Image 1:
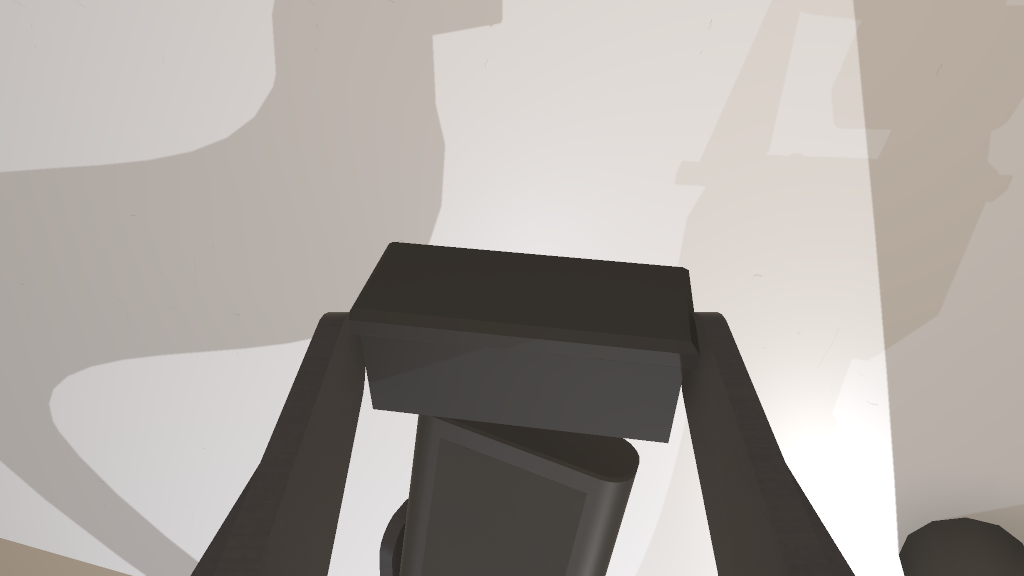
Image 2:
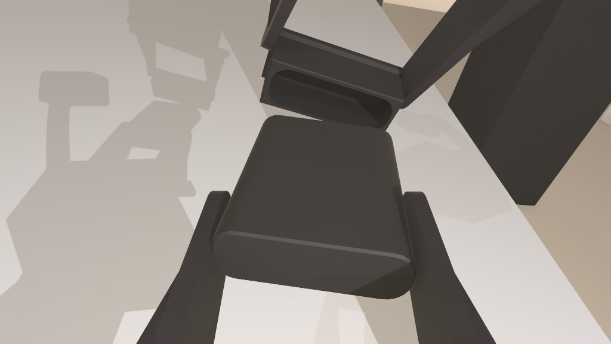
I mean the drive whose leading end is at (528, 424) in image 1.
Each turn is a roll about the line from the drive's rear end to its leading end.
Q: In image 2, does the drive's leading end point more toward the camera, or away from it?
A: Away

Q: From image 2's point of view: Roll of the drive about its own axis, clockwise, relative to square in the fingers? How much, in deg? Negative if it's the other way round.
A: 6
